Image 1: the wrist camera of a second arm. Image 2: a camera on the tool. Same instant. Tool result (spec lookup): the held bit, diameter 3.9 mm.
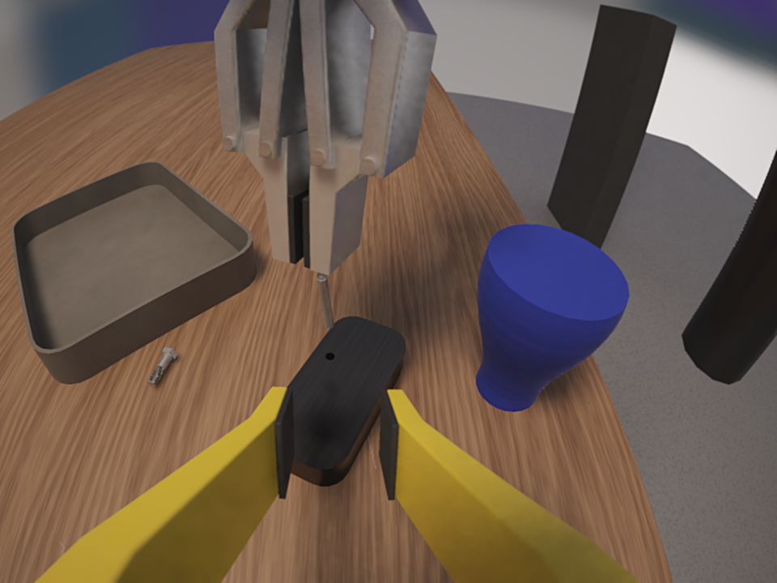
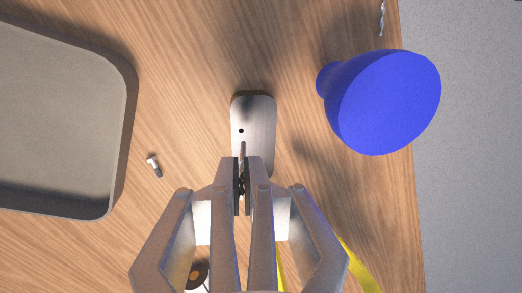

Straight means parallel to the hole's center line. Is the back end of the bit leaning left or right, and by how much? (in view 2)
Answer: Left, 5°
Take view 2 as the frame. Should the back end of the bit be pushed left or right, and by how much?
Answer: Right, 5°
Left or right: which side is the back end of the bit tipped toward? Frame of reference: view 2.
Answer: Left
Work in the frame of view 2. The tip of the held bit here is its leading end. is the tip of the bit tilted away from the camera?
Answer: no
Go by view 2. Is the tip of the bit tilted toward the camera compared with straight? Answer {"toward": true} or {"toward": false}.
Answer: {"toward": true}
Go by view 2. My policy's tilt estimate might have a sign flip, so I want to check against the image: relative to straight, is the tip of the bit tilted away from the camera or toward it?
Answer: The tip is tilted toward the camera.
